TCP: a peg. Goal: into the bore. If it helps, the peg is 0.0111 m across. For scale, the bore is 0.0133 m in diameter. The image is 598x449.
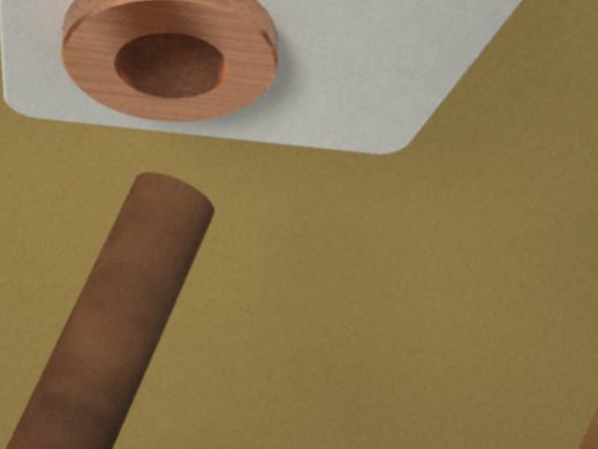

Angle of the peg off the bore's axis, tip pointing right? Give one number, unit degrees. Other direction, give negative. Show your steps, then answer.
Tip at x=174, y=196
30 mm back along its center line: x=76, y=411
If it were straight, that would be at x=171, y=427
The difference has a component of 95.7 px left
At about 8.68 px/mm, that's 95.7 / 8.68 = 11.0 mm
Its rear end leans asin(11.0 / 30) = 22° that way, so its tip points right
Answer: 22
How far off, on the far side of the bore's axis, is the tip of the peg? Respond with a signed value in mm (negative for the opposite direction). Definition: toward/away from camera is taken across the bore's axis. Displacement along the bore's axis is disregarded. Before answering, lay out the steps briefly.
Tip at x=174, y=196, bore at x=171, y=67
Gap along the axis ≈ 9.8 mm
Pushed straight in, it lands at x=175, y=130
Its miss has a component of 62.5 px away from the camera
Scale that way ≈ 4.36 px/mm
Offset = 62.5 / 4.36 = 14.3 mm
Answer: 14.3
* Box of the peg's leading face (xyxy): [135, 172, 214, 220]
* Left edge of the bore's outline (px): x=114, y=64
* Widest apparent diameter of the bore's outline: 113 px
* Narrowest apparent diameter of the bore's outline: 65 px
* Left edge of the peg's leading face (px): x=135, y=181
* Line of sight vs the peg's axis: 66°
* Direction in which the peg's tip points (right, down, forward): [0.33, -0.87, 0.36]
